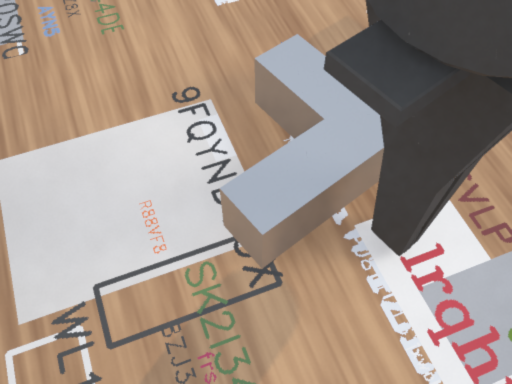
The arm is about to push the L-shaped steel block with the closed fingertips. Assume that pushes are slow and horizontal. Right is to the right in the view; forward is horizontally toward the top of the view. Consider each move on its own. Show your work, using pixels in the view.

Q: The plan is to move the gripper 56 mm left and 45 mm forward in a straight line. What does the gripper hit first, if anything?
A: Path of the gripper's tip: [393, 237] to [268, 157]
Height above the table: 4 mm to 4 mm
After 18 mm, a finger hits the L-shaped steel block at [340, 177].
Answer: The L-shaped steel block

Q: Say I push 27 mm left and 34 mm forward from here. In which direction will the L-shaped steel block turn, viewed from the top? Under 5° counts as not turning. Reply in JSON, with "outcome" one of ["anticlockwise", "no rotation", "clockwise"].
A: Center of mass: [313, 145]
Path: [393, 237] to [326, 175]
The line of the push goes through the center of mass.
That leaves almost no lever to turn it.
Answer: {"outcome": "no rotation"}

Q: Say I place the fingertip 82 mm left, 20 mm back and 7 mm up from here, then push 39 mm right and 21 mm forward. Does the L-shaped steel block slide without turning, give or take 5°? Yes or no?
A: Center of mass: [313, 145]
Path: [207, 271] to [298, 227]
Looking along the push, its line passes 33 mm right of the center of mass.
Pushing on the right turns it counterclockwise.
Answer: No

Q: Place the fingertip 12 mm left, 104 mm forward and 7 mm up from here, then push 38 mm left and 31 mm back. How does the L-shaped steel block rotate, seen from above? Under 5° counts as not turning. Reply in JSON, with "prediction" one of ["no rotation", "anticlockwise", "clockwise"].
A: Center of mass: [313, 145]
Path: [346, 62] to [278, 104]
Looking along the push, its line passes 33 mm right of the center of mass.
Pushing on the right turns it counterclockwise.
Answer: {"prediction": "anticlockwise"}

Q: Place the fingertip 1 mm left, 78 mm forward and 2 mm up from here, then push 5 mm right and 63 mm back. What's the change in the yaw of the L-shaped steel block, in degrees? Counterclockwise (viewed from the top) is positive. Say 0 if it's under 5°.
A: Center of mass: [313, 145]
Path: [371, 104] to [399, 207]
Looking along the push, its line passes 36 mm left of the center of mass.
Pushing on the left turns it clockwise.
Answer: -21

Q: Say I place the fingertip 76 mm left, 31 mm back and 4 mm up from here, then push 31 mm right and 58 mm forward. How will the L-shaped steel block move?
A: Center of mass: [313, 145]
Path: [220, 300] to [289, 182]
Looking along the push, its line passes 2 mm left of the center of mass.
That leaves almost no lever to turn it.
Answer: It slides along with almost no turn.
